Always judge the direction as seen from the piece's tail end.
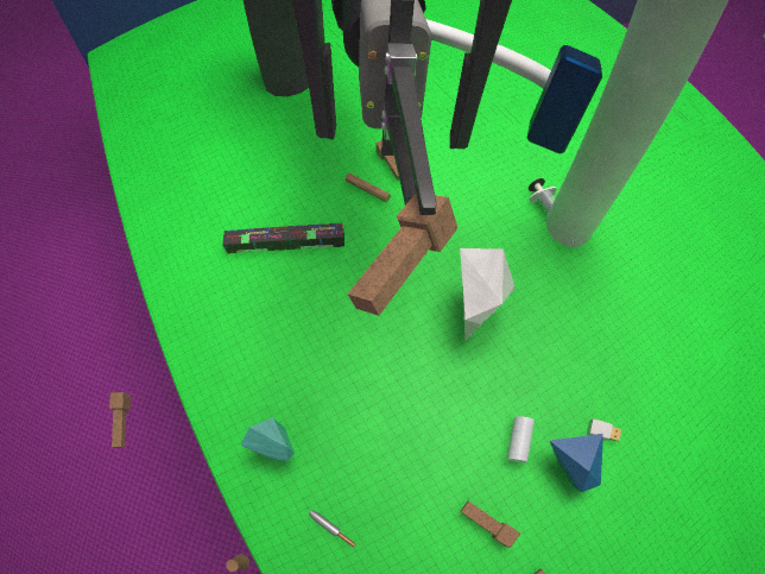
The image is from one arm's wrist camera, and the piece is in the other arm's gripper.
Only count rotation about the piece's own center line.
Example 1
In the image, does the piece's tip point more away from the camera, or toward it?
toward
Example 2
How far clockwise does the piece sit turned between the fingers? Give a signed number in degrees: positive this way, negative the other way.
24
